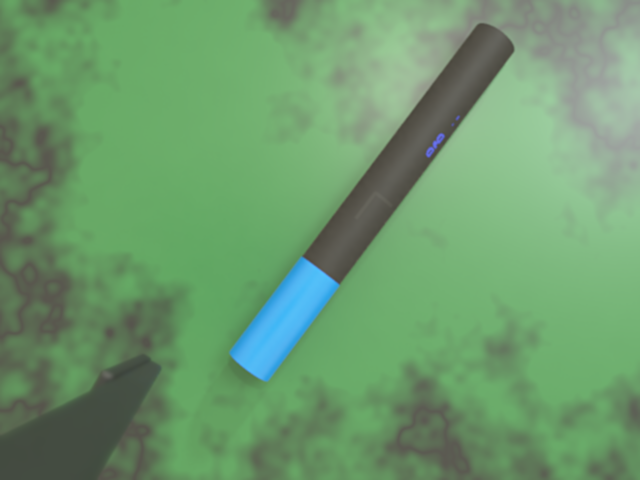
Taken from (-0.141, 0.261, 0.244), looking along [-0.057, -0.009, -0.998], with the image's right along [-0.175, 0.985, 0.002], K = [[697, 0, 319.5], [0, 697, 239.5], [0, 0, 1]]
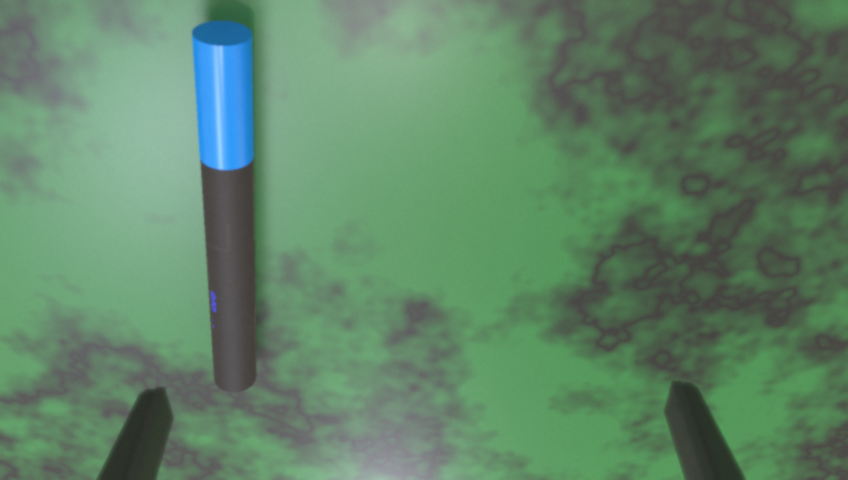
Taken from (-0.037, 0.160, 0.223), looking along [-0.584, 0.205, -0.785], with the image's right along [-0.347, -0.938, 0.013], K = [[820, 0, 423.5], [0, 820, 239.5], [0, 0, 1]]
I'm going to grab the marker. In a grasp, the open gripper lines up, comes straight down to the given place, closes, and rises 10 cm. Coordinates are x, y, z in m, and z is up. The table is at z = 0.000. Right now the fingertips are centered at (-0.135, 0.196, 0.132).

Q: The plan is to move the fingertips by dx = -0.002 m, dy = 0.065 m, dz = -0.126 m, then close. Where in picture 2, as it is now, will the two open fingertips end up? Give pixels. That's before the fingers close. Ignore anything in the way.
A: (80, 134) and (352, 132)

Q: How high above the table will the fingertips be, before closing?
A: 0.007 m

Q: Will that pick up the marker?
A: Yes

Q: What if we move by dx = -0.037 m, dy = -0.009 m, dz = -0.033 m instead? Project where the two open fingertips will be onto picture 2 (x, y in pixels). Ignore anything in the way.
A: (327, 377) and (698, 372)

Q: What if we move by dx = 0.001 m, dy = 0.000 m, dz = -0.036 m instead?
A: (209, 257) and (621, 252)

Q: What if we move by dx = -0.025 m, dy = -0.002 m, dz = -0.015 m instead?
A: (264, 418) and (680, 413)

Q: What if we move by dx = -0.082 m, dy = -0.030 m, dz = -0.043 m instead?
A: (478, 443) and (796, 439)
